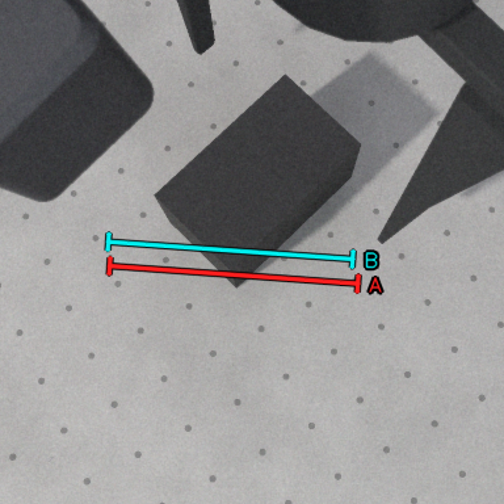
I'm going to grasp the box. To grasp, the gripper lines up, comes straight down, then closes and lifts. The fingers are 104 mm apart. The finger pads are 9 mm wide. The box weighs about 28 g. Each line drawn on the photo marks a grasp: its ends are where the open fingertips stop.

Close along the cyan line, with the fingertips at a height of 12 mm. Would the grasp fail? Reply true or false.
true
